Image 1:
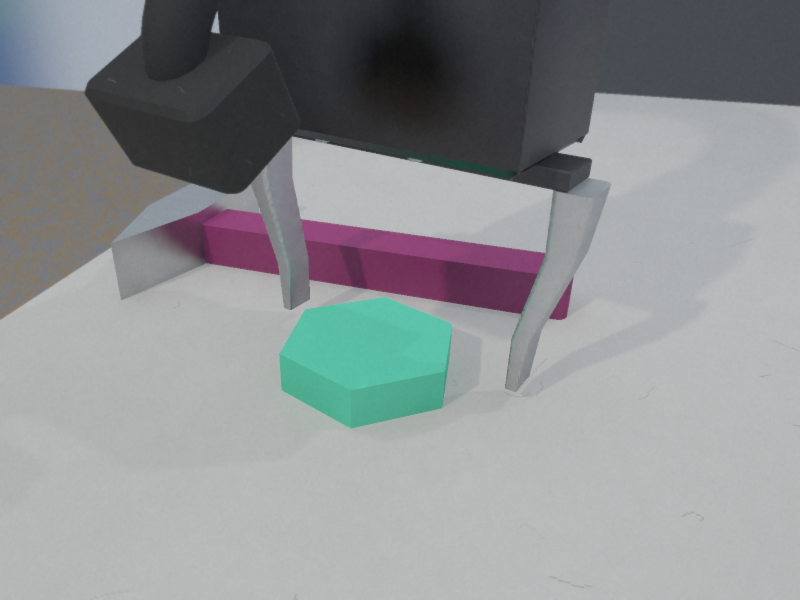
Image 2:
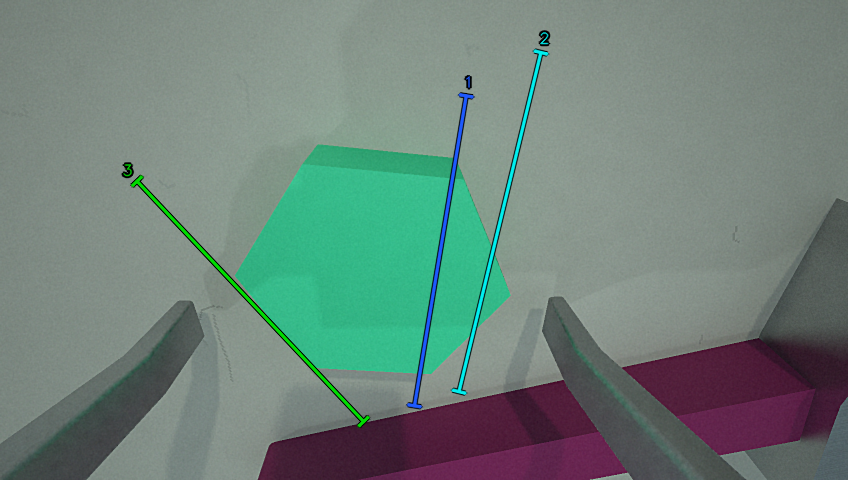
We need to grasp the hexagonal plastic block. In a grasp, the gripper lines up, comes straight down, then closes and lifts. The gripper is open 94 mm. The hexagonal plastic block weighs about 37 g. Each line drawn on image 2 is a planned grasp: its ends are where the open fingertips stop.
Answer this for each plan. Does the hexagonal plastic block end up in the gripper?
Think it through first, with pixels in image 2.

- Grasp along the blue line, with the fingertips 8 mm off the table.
Open fingertips: (414, 405) and (466, 95)
Way in: clear.
The fingers overlap it by 7 mm from their tips.
Width at the pads: 56 mm
Once gripped, the pads press on it head-on.
Weight: about 37 g
Center of mass: (378, 268), 15 mm horizontally from the middle of where it's gripped
The pads can hold that.
Answer: Yes
